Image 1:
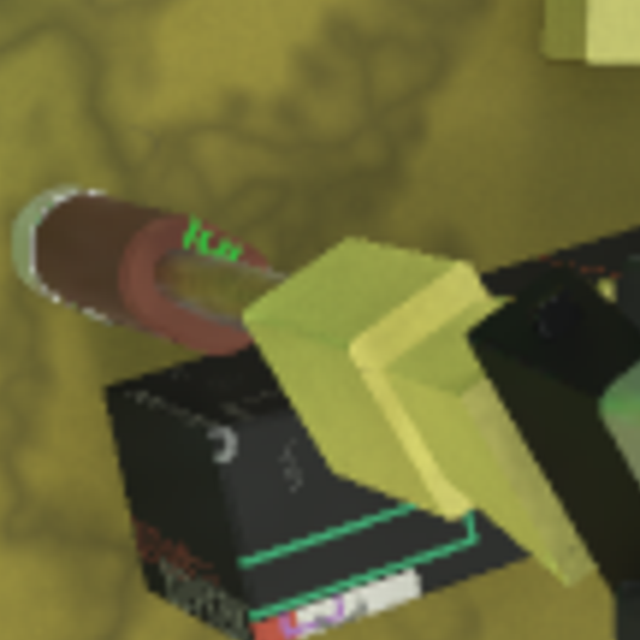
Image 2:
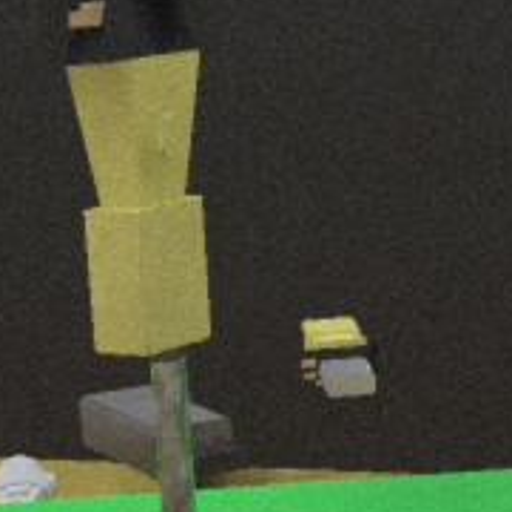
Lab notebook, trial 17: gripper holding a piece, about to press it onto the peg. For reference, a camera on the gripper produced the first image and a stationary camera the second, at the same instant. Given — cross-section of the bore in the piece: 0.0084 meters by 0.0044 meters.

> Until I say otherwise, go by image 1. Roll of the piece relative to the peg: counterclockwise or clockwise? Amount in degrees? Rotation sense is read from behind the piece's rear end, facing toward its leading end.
Clockwise, 31 deg
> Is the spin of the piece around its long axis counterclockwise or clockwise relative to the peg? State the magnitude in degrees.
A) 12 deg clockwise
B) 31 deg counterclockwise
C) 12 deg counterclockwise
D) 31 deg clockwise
D
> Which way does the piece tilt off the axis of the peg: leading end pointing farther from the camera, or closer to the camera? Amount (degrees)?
0 deg
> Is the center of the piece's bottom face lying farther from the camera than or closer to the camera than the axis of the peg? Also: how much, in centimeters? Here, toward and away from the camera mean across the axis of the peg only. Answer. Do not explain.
0.0 cm
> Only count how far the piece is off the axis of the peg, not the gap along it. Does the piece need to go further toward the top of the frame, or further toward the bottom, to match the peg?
Further toward the top
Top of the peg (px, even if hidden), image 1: (344, 327)
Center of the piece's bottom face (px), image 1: (343, 355)
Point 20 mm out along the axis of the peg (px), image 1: (467, 362)
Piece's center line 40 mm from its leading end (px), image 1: (617, 440)
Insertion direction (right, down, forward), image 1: [-0.49, 0.00, 0.87]
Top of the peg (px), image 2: (167, 356)
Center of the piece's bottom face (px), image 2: (153, 345)
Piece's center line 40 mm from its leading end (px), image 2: (130, 33)
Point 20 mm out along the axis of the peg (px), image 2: (157, 204)
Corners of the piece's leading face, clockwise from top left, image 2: (93, 353), (159, 334), (213, 337), (147, 357)
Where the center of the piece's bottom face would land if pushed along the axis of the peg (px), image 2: (154, 357)
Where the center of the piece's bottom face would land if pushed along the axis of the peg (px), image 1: (334, 352)
